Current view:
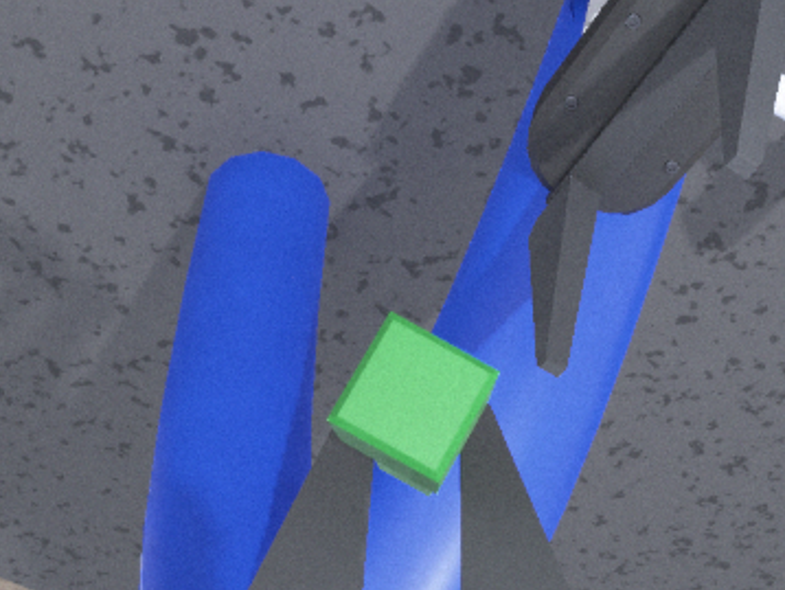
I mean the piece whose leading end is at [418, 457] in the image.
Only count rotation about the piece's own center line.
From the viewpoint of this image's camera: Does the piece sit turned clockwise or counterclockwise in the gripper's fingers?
clockwise
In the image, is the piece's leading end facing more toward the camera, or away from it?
away
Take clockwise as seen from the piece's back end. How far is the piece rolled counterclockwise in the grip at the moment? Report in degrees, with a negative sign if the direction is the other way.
-28
